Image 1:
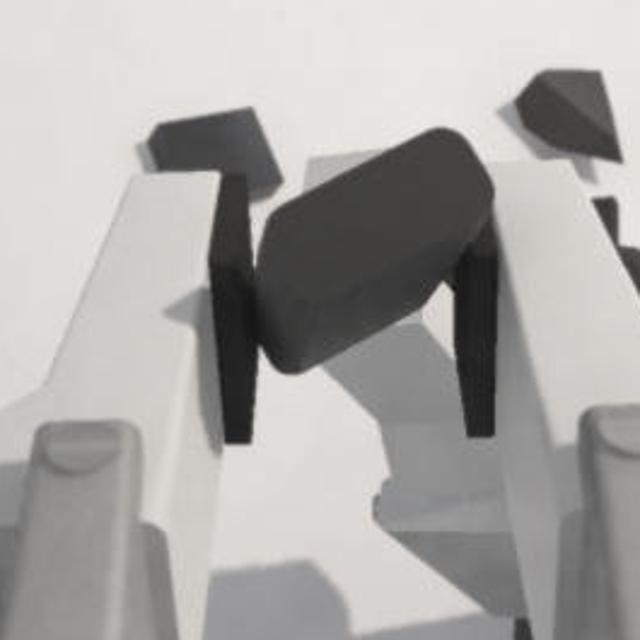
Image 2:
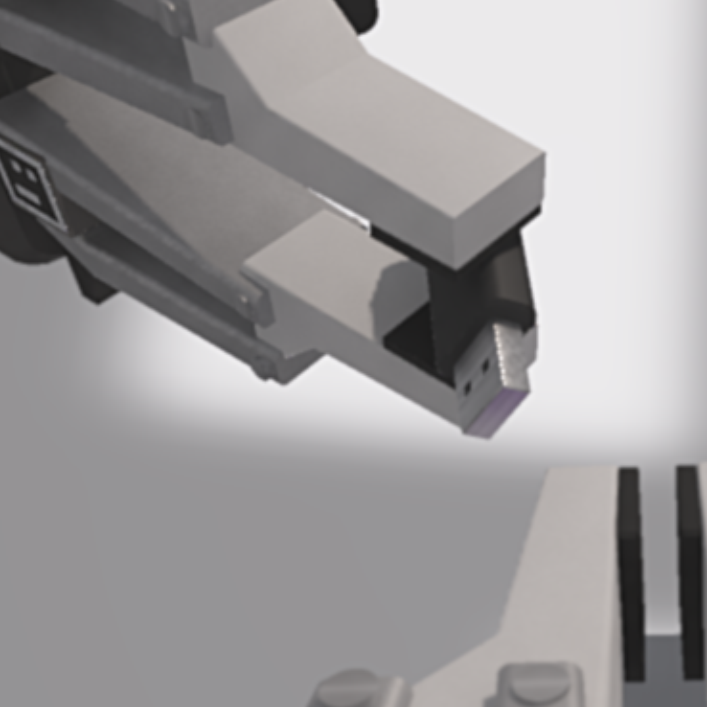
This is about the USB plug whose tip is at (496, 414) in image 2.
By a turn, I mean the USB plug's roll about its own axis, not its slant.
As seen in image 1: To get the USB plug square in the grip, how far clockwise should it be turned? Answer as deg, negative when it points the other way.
27.6
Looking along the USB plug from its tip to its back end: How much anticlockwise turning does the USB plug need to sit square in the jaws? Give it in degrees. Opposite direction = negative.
27.6
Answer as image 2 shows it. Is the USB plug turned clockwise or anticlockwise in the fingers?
clockwise
